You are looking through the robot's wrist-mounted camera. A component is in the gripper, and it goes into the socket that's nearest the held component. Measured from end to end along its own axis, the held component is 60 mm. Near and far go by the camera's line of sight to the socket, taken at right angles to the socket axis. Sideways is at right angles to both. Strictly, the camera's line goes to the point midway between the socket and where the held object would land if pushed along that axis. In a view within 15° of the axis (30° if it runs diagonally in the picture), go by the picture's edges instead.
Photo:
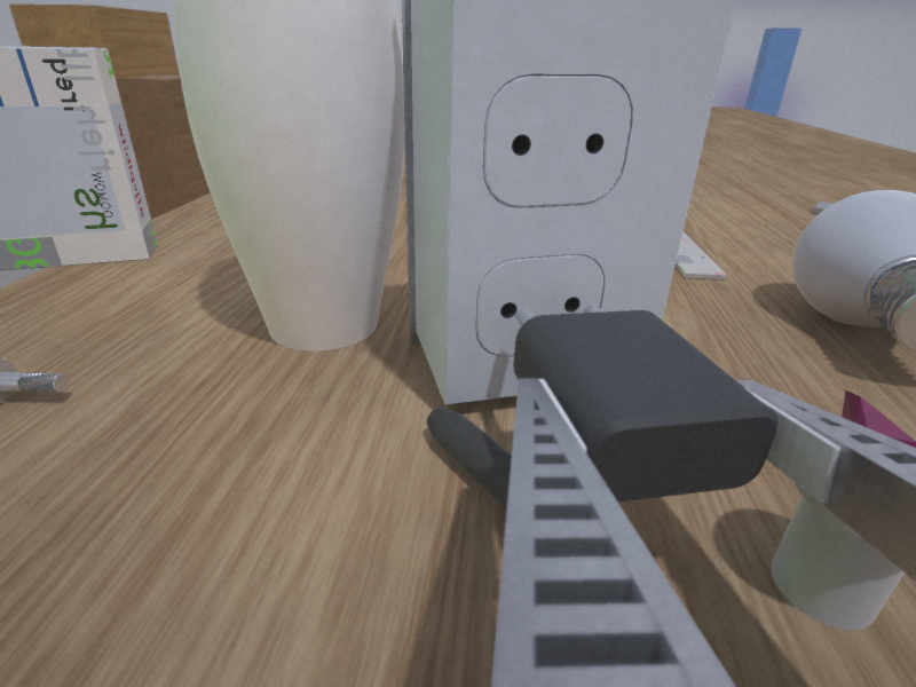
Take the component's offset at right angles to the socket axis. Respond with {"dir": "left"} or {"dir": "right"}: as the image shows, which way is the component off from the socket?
{"dir": "right"}

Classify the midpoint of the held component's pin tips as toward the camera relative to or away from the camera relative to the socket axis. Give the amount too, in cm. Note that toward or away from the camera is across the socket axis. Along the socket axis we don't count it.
0.03 cm toward

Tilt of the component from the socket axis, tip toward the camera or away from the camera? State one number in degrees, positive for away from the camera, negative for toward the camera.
3

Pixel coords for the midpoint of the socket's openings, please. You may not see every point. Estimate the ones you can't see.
(540, 307)

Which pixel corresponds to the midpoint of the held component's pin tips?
(556, 312)

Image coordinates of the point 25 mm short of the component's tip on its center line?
(595, 357)

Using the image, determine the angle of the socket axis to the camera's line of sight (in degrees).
34

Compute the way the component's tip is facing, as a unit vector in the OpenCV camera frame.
[-0.18, -0.46, 0.87]

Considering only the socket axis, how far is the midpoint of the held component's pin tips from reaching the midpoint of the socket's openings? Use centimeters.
0.70 cm

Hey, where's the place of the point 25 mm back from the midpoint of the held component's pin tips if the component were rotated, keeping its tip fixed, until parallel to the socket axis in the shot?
(601, 358)
